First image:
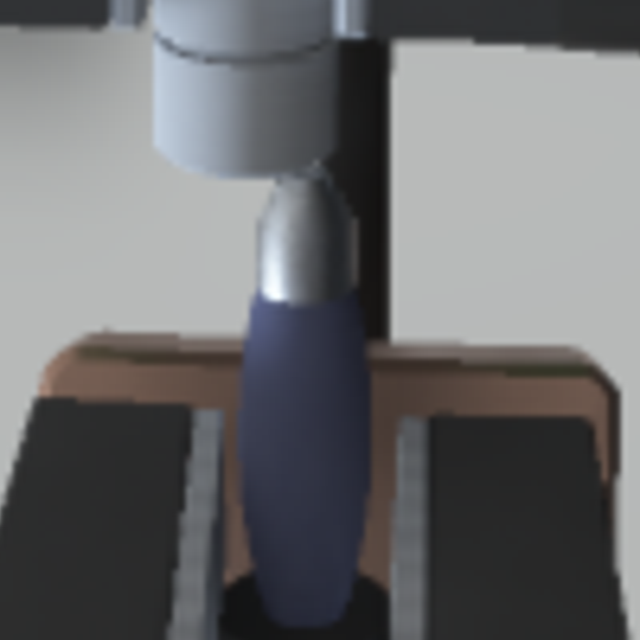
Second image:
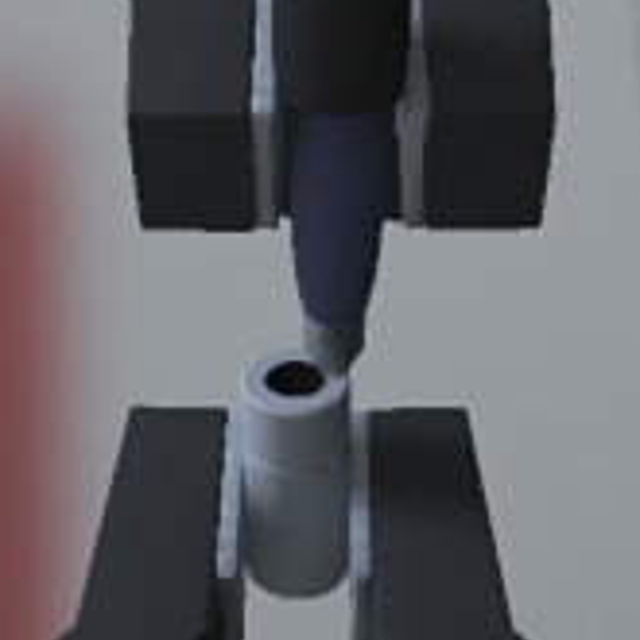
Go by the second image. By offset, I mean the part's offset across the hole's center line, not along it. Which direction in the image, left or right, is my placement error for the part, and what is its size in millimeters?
Right, 3 mm
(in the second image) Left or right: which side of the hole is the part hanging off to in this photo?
right
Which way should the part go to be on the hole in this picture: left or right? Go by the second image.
left
